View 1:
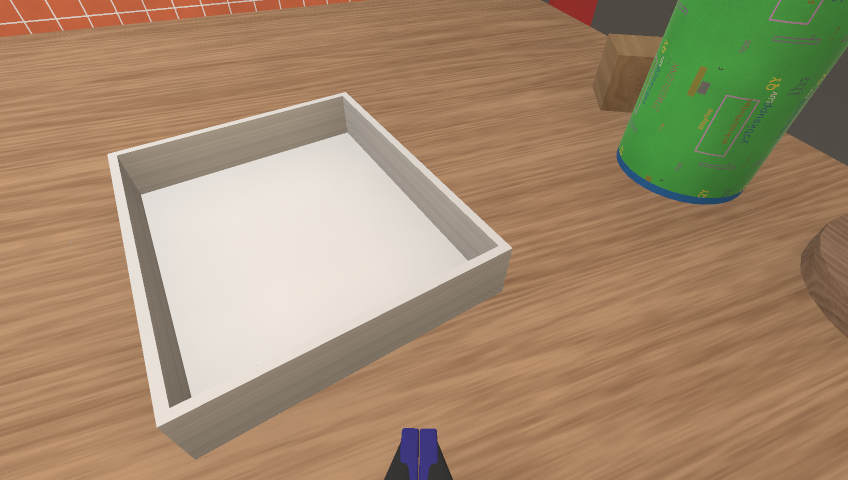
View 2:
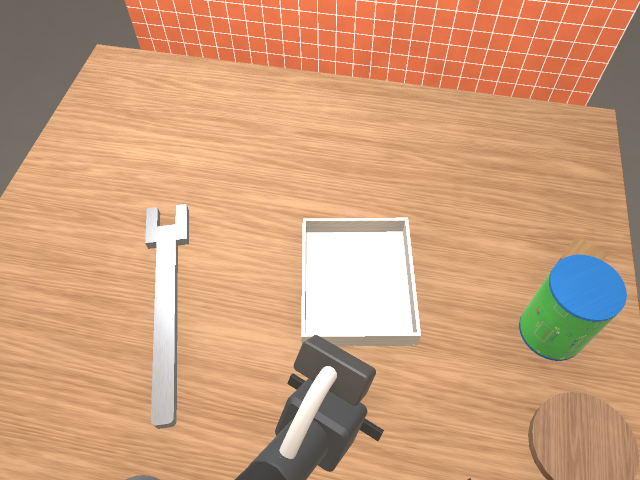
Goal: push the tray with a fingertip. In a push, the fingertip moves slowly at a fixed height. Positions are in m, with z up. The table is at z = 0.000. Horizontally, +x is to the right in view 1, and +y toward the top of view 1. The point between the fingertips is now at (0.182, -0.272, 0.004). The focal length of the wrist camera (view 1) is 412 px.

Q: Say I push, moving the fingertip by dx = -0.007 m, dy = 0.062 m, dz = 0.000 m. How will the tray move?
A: It slides, and turns counterclockwise by about 10° (seen from above).

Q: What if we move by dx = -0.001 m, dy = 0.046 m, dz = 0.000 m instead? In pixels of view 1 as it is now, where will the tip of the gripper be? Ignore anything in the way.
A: (418, 322)
